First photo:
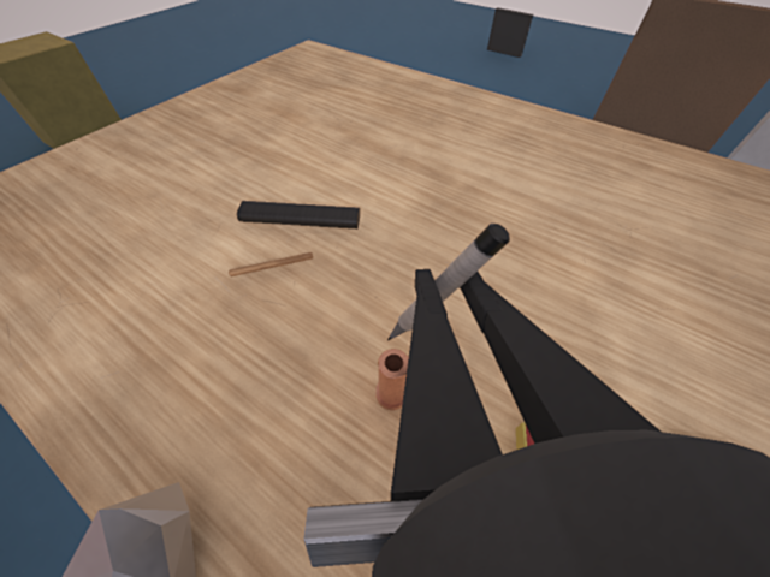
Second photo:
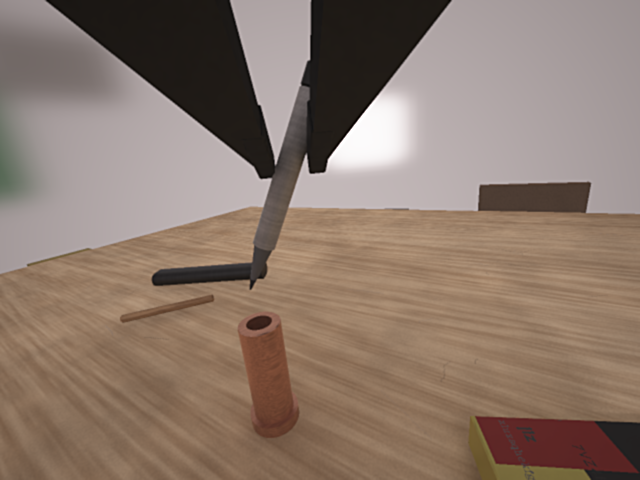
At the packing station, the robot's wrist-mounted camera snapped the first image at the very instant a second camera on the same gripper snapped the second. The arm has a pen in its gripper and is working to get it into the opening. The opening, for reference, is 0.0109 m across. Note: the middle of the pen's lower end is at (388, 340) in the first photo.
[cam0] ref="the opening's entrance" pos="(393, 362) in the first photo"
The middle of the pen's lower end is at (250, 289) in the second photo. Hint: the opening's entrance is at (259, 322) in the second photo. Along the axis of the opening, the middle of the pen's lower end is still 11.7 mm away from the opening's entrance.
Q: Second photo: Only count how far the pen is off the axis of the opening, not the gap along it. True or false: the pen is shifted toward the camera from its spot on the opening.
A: False
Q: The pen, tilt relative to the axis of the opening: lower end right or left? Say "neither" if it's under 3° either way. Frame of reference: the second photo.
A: left
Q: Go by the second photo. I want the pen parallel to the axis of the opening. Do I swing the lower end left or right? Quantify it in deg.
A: right, 24°
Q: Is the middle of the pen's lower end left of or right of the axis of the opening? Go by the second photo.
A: left
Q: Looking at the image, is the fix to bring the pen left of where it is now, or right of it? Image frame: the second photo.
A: The fix is to bring it right.
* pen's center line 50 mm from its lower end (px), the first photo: (437, 292)
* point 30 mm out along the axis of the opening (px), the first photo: (395, 336)
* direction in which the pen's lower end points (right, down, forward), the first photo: [-0.43, 0.53, 0.73]
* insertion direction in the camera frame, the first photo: [-0.01, 0.60, 0.80]
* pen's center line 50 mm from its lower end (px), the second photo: (285, 178)
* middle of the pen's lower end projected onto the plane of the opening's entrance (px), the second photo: (254, 313)
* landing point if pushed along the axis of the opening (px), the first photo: (387, 349)
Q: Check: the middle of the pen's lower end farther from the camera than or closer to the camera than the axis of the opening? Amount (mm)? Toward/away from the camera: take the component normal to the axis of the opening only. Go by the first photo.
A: farther, 8 mm
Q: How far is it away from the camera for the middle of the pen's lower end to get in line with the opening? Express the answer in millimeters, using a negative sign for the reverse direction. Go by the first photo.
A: -8
